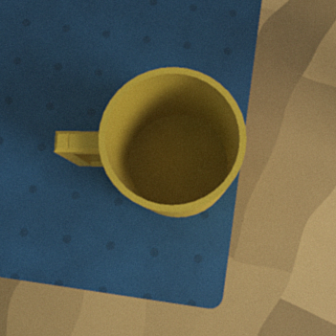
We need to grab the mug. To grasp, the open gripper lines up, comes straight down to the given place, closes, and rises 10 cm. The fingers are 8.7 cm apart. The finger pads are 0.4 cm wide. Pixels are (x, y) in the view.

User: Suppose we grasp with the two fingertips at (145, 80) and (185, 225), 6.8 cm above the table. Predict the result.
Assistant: It's held firmly, and lifts cleanly.
